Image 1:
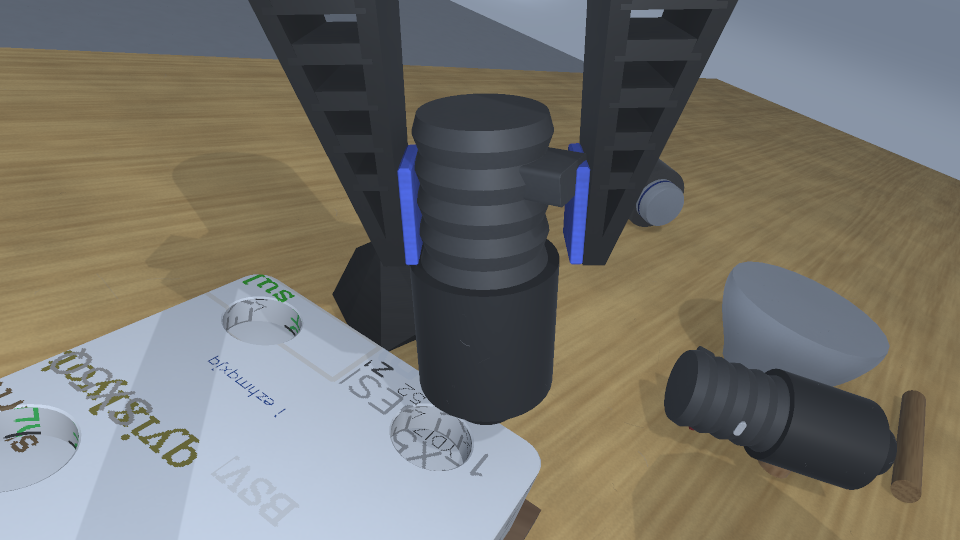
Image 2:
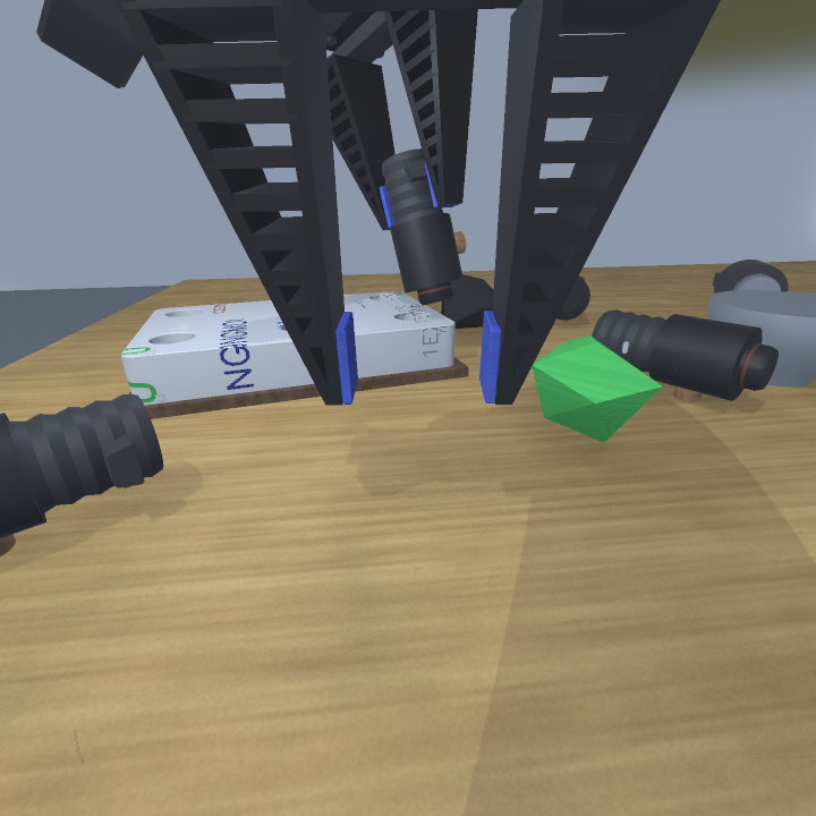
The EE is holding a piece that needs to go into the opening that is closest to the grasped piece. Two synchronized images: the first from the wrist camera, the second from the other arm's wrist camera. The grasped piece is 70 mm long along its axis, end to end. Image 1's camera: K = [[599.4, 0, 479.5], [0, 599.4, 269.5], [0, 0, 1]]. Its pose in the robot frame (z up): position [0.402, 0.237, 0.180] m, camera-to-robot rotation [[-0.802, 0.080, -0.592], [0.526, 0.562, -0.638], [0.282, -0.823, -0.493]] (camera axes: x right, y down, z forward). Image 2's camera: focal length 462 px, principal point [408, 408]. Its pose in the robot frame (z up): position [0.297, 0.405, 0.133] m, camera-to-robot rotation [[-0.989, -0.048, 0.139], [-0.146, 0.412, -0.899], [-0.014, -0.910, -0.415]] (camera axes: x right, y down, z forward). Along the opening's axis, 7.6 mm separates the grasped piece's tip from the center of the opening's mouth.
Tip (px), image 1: [486, 400]
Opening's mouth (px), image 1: [432, 435]
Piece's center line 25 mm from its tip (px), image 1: [485, 315]
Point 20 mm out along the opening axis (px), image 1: [454, 372]
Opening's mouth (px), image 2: [412, 315]
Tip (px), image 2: [437, 301]
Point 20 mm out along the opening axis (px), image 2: [412, 277]
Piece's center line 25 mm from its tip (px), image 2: [426, 253]
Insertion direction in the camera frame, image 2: [0.01, 0.91, 0.41]
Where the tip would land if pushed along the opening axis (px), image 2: [437, 316]
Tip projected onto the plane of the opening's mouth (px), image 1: [477, 422]

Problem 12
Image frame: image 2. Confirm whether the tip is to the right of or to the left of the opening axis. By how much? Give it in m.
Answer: 0.0130 m right

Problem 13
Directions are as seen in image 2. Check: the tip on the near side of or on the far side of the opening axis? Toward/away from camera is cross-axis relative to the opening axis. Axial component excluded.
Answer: Near side

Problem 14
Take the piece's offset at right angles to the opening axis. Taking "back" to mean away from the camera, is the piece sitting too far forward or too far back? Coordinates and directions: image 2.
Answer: too far forward

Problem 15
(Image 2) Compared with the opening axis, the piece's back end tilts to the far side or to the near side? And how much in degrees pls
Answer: 11° to the far side

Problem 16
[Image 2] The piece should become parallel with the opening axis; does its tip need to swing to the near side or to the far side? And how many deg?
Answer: 11° to the far side

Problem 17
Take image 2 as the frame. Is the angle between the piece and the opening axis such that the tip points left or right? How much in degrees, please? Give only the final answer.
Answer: 13° right

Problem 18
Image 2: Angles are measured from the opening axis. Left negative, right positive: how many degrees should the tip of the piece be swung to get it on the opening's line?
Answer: -13°
